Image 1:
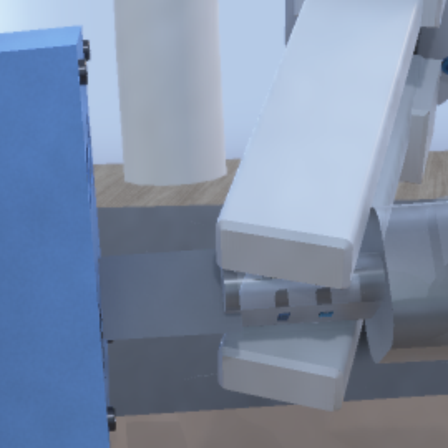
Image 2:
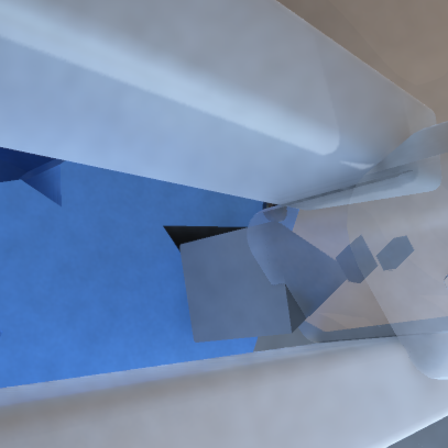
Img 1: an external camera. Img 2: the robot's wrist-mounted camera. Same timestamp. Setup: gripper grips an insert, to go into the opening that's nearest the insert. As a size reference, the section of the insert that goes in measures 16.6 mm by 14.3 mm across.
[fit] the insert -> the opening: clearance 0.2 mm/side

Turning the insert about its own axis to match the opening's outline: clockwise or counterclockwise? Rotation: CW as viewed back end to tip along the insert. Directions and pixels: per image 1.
Counterclockwise
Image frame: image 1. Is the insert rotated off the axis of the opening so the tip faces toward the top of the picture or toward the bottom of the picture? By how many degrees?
0°
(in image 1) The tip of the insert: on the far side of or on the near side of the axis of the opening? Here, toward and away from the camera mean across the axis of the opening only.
Near side
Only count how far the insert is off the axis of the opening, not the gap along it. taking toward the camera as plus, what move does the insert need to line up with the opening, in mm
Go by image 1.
-3.6 mm
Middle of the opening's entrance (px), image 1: (101, 333)
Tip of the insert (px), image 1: (101, 304)
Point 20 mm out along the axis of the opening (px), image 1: (204, 327)
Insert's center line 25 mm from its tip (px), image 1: (232, 295)
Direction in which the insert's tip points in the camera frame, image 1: [-0.99, 0.08, 0.15]
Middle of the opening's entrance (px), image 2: (211, 254)
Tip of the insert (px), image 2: (209, 292)
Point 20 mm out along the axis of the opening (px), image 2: (284, 238)
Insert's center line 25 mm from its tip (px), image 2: (304, 276)
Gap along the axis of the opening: 0.5 mm
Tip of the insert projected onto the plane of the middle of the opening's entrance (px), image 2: (208, 292)
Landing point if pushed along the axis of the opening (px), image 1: (99, 304)
